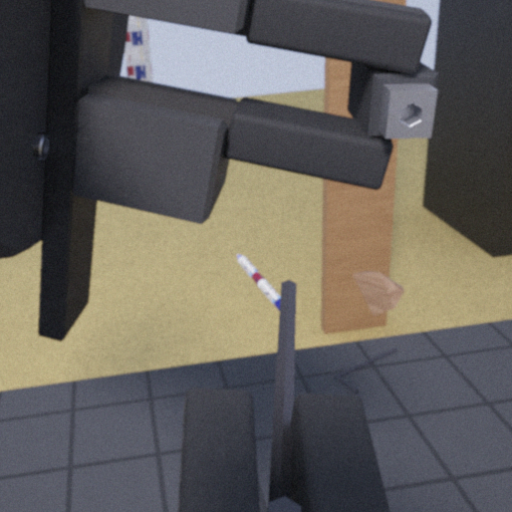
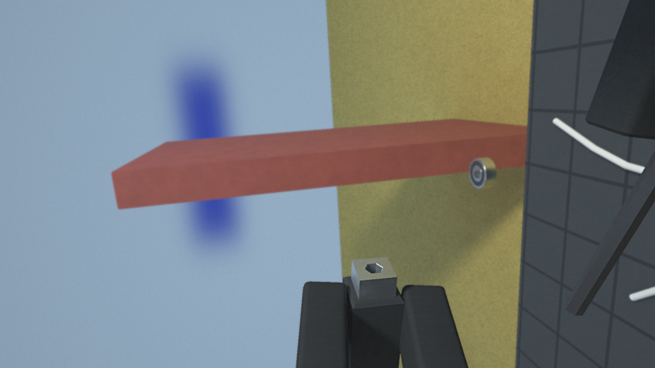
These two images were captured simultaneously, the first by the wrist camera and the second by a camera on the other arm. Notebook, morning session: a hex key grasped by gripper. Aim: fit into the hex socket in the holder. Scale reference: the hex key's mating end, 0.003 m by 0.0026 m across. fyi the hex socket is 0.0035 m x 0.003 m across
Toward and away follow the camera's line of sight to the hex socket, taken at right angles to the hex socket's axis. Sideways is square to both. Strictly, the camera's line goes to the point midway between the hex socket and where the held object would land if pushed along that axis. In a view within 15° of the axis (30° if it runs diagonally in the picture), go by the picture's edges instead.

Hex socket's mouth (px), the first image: (411, 114)
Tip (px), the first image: (288, 285)
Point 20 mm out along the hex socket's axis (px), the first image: (456, 157)
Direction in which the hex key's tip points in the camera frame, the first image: [0.17, -0.53, 0.83]
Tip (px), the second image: (573, 310)
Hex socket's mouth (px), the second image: (373, 268)
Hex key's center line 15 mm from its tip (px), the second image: (616, 238)
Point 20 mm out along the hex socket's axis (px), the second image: (379, 173)
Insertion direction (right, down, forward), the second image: [0.00, 0.92, 0.39]
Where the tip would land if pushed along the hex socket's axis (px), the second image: (572, 311)
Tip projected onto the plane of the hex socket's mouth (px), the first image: (288, 284)

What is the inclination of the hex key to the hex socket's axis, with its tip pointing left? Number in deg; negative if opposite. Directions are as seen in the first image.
-9.1

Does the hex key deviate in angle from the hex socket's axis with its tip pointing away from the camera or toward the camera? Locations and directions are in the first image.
Toward

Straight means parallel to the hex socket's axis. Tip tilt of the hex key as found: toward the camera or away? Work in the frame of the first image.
As found, the tip is tilted 3.2° toward the camera.

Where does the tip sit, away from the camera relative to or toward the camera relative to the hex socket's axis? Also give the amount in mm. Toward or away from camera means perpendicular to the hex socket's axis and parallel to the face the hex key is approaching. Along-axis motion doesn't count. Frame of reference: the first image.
19.0 mm away

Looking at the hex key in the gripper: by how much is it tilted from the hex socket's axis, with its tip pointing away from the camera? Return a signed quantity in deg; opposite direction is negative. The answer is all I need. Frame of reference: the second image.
2.0

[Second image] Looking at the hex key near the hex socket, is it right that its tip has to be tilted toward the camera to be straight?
Yes
